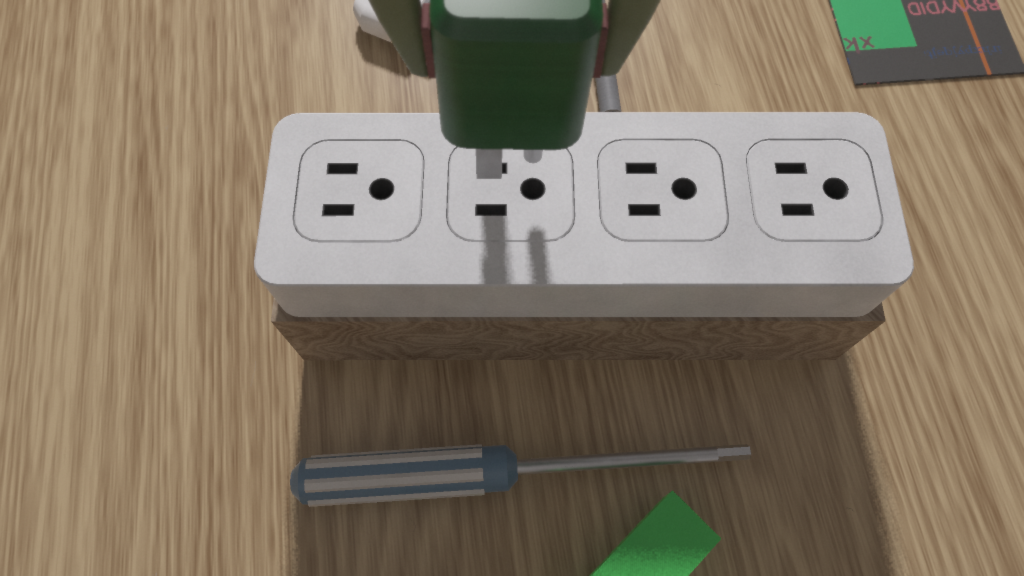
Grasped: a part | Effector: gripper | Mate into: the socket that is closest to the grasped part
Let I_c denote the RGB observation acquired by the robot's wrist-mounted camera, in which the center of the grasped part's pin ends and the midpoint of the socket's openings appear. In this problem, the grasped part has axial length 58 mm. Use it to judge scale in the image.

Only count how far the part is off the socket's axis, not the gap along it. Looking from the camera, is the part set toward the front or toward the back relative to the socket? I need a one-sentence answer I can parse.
It is set toward the back.
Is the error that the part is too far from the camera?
Yes
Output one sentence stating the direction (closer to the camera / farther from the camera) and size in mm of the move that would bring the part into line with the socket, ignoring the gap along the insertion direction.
Move it 3 mm closer to the camera.
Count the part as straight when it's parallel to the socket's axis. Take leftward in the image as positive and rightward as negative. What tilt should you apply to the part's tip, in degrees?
-1.7°
